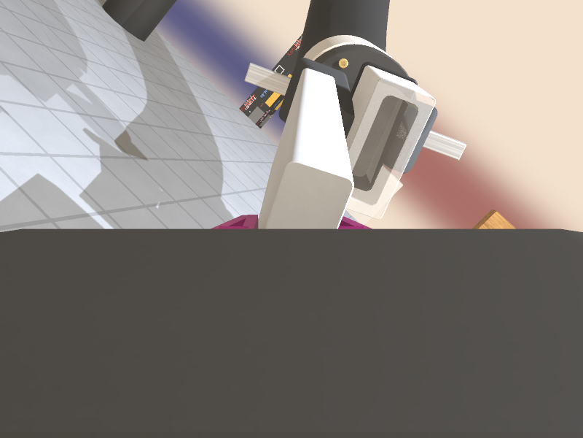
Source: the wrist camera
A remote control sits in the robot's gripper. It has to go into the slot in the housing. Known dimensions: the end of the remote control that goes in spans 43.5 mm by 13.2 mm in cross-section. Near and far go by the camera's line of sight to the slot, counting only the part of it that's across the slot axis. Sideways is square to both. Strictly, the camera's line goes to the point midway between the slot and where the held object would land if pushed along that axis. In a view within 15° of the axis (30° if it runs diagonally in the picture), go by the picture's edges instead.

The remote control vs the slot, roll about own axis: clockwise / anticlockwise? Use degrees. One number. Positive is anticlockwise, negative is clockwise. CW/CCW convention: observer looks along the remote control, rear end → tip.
2

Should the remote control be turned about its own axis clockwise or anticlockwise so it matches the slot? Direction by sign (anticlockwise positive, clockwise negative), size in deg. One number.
-2

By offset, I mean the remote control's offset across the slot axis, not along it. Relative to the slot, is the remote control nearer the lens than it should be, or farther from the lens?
Nearer

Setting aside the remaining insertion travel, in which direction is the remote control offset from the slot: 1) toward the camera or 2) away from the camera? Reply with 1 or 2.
1

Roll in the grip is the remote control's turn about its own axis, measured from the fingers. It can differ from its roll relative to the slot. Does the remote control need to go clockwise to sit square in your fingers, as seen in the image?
No

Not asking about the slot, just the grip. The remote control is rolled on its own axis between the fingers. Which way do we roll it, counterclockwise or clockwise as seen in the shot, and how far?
Counterclockwise, 18°
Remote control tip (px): (302, 125)
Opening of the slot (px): (380, 152)
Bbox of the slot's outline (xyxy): [341, 93, 421, 207]
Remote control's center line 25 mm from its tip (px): (300, 142)
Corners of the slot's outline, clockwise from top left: (385, 93), (421, 106), (374, 207), (341, 195)
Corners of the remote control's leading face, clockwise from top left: (303, 66), (336, 77), (300, 179), (270, 169)
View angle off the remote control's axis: 14°
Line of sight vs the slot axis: 18°
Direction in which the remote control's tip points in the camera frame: [0.04, -0.40, 0.91]
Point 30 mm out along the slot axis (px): (392, 175)
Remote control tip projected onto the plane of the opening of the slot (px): (302, 124)
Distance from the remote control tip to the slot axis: 34.1 mm
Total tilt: 3°
